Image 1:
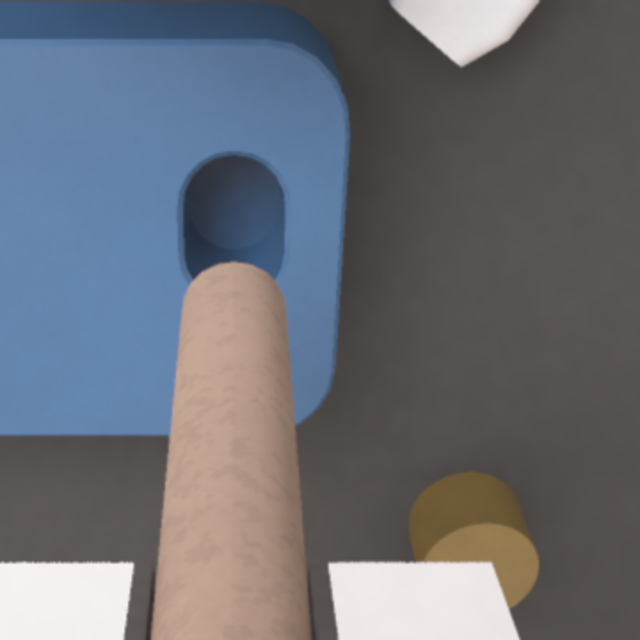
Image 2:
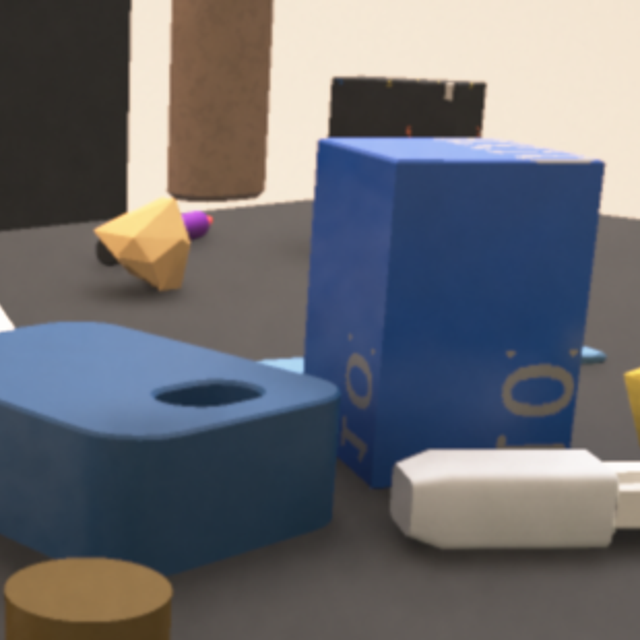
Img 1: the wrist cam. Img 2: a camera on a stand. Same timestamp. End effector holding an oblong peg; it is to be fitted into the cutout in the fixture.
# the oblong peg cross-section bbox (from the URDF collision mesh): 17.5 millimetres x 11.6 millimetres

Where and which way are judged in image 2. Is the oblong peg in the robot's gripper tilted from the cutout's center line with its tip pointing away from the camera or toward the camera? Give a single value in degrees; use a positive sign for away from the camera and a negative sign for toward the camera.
0
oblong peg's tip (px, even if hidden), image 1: (234, 334)
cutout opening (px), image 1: (234, 232)
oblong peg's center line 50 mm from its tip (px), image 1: (231, 603)
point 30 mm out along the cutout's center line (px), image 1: (234, 326)
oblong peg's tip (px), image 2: (216, 198)
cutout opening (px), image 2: (208, 392)
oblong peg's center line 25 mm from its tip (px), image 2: (221, 35)
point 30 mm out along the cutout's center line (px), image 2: (215, 212)
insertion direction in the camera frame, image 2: [-0.02, 0.95, 0.32]
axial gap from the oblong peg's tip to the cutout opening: 32.3 mm
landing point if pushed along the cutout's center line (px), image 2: (208, 392)
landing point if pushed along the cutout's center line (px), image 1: (233, 232)
